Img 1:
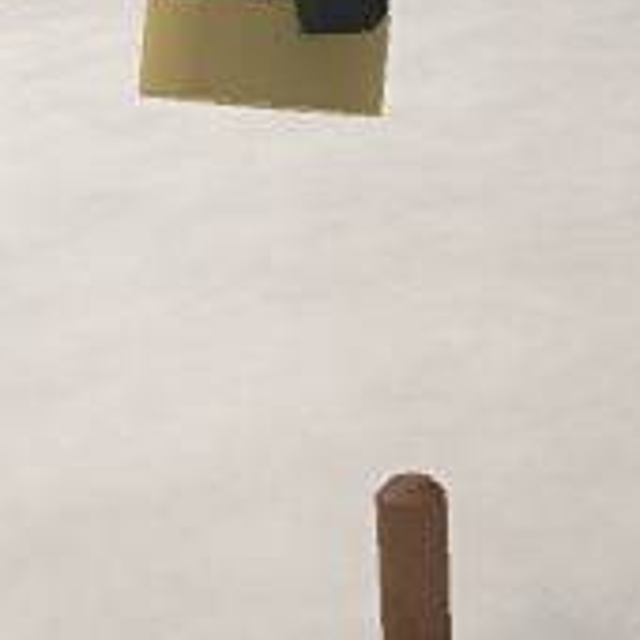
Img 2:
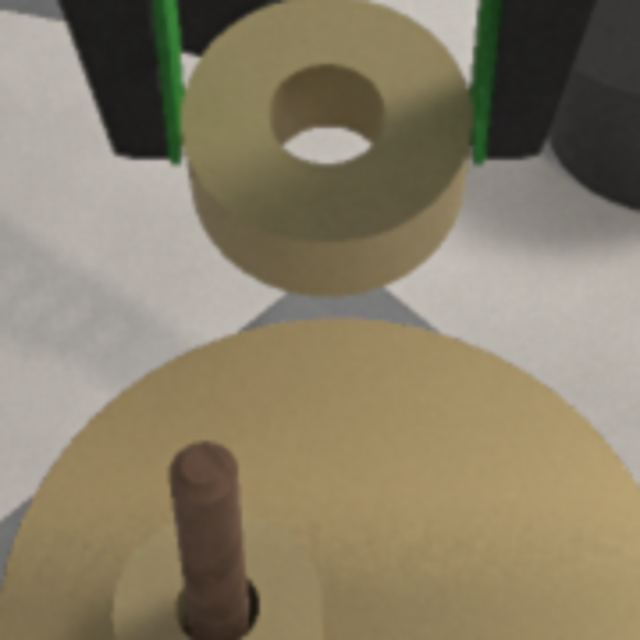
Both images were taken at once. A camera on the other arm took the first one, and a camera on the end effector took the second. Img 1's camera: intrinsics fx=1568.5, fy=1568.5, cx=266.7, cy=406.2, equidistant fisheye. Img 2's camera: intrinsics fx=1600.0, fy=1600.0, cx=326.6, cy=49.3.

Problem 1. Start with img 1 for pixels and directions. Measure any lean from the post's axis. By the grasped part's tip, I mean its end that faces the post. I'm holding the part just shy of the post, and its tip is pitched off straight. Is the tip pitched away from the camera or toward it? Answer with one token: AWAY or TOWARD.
TOWARD

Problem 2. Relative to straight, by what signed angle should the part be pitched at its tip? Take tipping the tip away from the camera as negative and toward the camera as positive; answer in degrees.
-4°

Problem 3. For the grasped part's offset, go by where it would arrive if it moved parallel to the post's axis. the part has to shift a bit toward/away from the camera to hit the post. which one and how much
toward, 6.5 mm

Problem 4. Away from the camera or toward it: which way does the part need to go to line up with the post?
toward

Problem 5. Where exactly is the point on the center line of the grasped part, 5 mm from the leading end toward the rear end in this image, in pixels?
(265, 47)

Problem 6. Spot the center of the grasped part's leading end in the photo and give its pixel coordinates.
(259, 106)

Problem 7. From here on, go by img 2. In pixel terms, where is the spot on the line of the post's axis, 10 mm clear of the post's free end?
(195, 402)

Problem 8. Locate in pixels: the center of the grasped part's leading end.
(327, 174)

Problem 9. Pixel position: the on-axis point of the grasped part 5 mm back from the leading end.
(327, 139)

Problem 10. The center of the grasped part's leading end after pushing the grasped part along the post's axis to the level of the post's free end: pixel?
(327, 400)

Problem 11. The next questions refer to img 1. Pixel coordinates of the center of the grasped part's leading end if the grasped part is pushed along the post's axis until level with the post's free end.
(283, 464)

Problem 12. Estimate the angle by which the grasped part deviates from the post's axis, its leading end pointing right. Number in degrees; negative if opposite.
-9

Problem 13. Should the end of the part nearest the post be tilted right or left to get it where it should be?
right

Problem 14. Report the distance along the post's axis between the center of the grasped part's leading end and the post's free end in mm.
31.3 mm

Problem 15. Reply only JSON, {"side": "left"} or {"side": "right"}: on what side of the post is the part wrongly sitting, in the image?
{"side": "left"}

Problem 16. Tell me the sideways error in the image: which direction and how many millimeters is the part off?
Left, 10.8 mm

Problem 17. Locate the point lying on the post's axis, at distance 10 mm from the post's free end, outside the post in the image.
(404, 362)

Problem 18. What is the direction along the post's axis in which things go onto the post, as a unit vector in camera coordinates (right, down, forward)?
[0.07, 0.97, 0.23]

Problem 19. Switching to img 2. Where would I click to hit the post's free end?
(202, 464)

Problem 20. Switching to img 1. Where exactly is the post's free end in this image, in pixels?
(410, 479)

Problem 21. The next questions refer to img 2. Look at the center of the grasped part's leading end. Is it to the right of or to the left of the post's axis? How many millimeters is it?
right, 11.3 mm

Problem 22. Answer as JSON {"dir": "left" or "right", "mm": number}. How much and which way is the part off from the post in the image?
{"dir": "right", "mm": 11.3}

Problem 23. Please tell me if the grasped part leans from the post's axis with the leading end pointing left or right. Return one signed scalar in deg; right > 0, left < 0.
1
